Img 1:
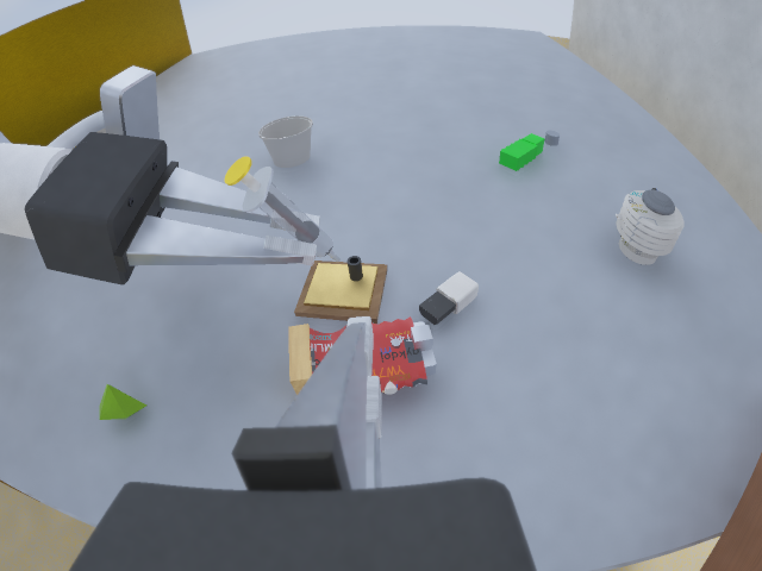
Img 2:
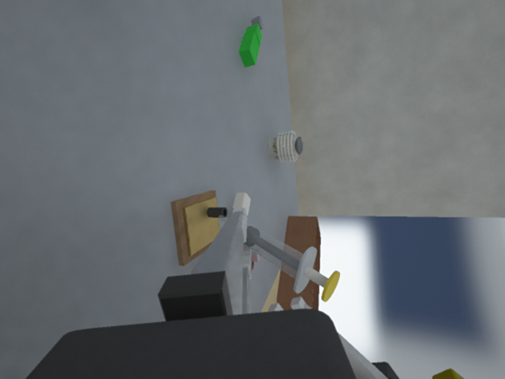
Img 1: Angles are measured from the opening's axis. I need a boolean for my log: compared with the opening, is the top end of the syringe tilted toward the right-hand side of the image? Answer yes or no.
no
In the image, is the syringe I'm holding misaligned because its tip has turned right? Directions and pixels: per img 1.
Yes
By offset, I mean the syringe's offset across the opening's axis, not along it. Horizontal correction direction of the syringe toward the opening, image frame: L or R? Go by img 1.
R
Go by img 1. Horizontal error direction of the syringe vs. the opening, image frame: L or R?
L
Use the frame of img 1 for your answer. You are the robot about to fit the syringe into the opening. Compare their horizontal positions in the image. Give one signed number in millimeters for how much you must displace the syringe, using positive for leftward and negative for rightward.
-10 mm
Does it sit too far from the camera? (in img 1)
Yes.
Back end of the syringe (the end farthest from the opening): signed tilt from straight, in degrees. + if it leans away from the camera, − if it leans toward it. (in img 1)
-9°
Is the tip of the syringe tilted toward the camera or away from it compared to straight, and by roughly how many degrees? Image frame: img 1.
Away from the camera, 9°
